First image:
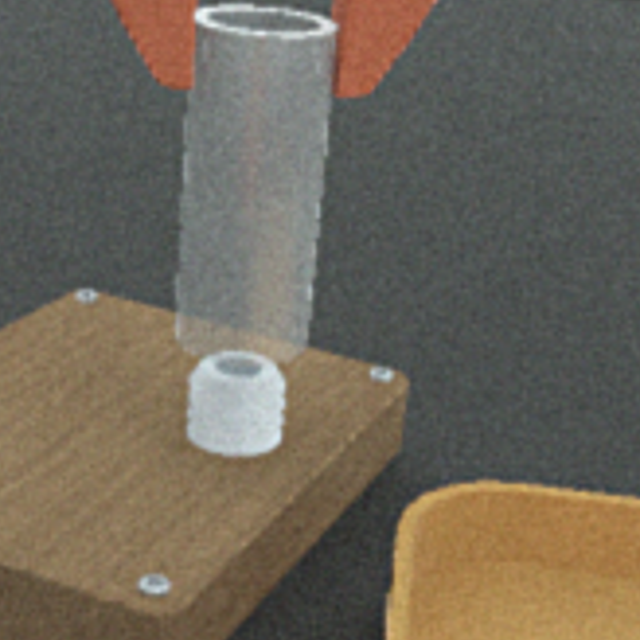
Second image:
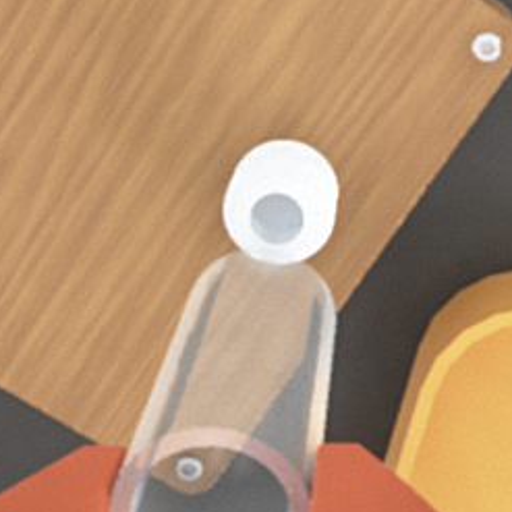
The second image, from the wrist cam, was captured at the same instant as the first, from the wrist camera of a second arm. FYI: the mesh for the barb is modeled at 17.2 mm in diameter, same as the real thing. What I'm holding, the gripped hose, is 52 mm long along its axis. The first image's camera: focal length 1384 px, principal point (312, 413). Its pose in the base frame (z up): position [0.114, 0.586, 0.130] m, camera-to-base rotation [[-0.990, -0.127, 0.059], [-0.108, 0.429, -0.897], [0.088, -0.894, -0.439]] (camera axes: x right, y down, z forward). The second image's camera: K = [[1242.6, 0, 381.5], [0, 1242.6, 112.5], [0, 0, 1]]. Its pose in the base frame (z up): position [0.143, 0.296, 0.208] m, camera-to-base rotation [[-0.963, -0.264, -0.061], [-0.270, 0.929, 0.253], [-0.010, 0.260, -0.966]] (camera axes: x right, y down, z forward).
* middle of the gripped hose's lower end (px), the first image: (241, 340)
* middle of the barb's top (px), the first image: (238, 367)
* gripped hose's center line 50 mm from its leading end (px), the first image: (263, 34)
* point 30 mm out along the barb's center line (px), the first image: (250, 204)
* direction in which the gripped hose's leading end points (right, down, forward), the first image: [-0.09, 0.89, 0.44]
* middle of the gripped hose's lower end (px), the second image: (261, 316)
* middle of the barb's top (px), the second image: (277, 218)
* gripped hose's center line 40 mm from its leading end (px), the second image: (226, 459)
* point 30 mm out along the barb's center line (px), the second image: (256, 297)
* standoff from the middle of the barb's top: 10.3 mm
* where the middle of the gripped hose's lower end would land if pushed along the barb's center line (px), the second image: (268, 289)
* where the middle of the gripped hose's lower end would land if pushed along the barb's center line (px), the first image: (237, 395)
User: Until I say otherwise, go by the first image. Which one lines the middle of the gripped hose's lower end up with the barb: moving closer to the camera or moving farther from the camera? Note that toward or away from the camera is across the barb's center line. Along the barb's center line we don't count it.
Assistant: farther
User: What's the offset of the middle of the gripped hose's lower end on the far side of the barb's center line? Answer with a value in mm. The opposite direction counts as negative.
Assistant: -11.7
